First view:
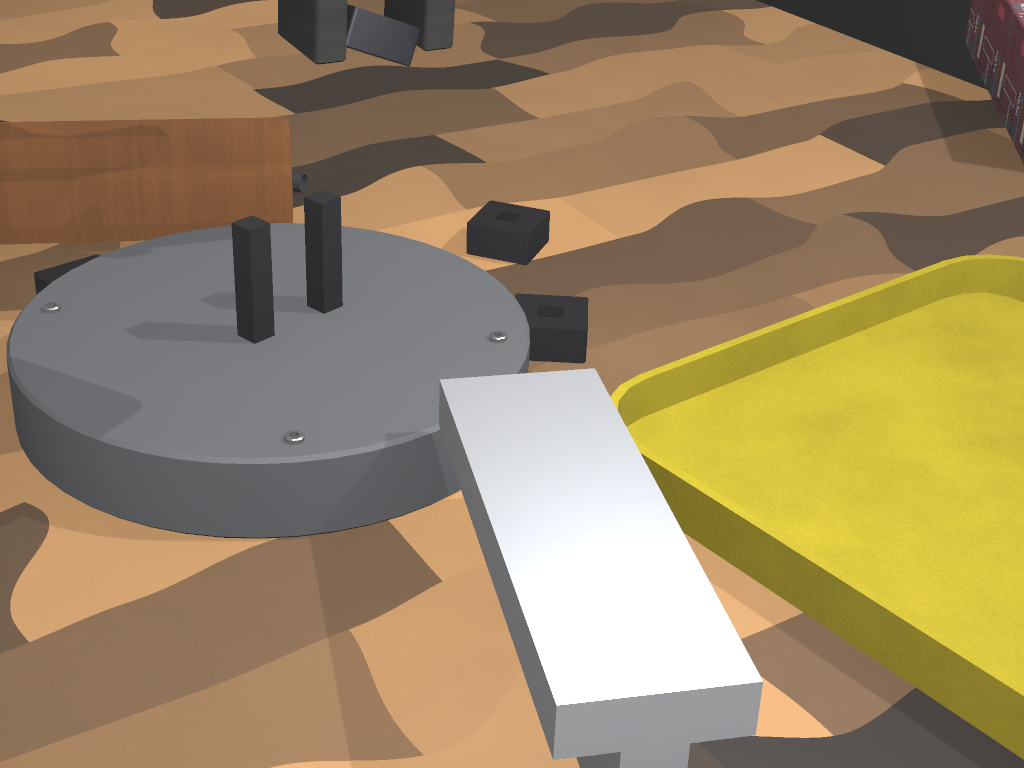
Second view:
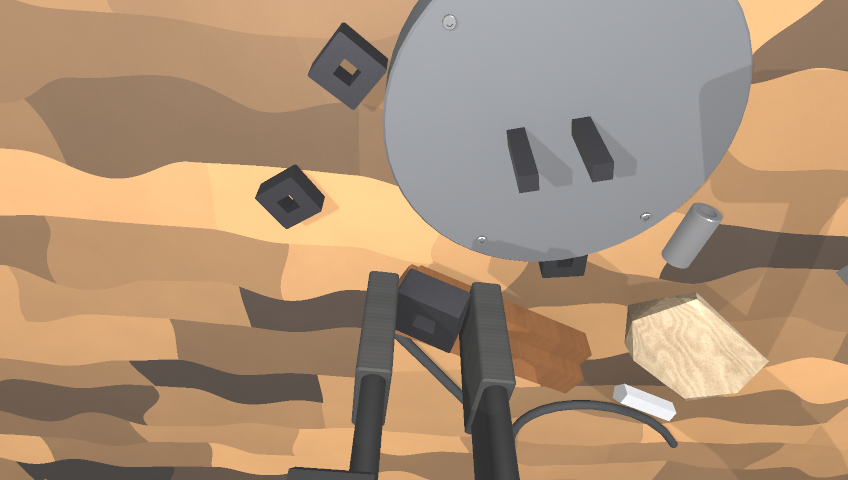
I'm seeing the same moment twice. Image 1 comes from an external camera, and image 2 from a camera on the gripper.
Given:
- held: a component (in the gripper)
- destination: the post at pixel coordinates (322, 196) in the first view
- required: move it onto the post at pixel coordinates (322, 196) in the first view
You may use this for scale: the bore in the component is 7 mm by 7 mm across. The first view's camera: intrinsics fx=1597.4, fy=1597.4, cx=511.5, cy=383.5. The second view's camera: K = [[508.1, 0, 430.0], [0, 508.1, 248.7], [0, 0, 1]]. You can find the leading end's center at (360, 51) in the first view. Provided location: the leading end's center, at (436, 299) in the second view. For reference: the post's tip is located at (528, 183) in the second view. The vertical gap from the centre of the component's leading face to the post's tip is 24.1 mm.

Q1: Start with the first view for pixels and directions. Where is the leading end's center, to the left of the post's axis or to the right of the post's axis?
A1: right
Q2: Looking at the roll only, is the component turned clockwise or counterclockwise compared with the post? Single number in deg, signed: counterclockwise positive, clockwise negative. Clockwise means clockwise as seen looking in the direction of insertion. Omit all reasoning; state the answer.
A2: -18
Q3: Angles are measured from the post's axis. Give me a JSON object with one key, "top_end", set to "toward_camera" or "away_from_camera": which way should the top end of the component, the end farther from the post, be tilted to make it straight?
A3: {"top_end": "toward_camera"}
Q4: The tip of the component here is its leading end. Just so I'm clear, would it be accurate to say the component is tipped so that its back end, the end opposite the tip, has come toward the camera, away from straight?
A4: No
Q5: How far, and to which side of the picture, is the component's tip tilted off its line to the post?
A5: 17° to the left
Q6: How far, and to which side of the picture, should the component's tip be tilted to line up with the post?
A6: 17° to the right
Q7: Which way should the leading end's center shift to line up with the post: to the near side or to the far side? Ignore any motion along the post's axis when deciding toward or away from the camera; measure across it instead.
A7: near side
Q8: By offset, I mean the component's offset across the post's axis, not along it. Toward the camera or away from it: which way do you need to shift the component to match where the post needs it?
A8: Toward
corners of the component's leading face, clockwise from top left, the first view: (309, 35), (344, 46), (411, 67), (374, 56)
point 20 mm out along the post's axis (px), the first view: (320, 117)
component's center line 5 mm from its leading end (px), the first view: (365, 32)
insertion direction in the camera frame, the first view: [-0.04, 0.87, 0.49]
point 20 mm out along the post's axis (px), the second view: (539, 224)
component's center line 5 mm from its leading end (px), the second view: (430, 311)
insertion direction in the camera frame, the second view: [-0.01, -0.66, 0.75]
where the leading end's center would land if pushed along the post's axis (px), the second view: (435, 247)
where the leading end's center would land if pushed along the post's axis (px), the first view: (361, 141)
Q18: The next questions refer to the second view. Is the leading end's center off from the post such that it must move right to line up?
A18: yes
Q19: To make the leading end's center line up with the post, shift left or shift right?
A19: right
